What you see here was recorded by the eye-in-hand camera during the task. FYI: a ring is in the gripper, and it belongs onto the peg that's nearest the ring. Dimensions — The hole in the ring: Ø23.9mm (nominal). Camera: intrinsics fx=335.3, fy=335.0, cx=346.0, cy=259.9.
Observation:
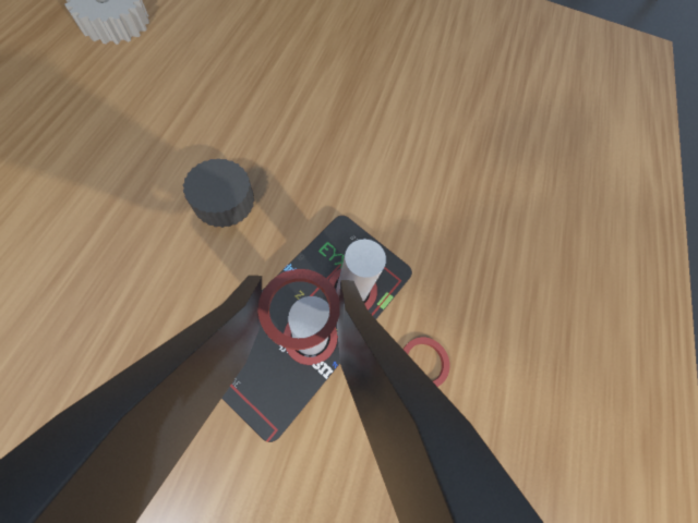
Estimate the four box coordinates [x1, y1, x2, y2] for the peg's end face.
[288, 296, 333, 340]
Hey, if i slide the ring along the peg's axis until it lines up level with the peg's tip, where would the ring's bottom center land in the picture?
x=300, y=317
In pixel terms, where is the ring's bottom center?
x=299, y=309
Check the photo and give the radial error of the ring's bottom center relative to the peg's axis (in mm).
4.6 mm
